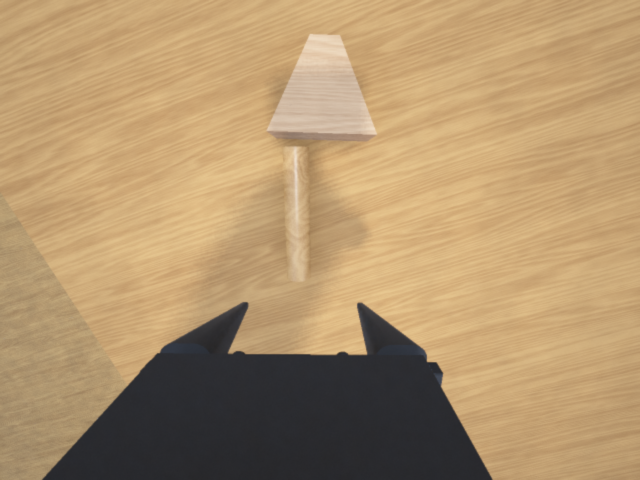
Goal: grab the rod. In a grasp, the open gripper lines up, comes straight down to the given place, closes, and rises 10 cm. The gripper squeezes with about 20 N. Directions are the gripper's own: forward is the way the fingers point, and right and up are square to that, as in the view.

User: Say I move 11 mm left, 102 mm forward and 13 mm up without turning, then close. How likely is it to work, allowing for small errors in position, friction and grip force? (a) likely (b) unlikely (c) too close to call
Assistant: c

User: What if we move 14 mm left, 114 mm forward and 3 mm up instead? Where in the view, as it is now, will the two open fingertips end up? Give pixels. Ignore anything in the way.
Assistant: (267, 241) and (326, 241)

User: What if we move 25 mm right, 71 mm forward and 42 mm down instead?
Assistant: (305, 305) and (372, 306)
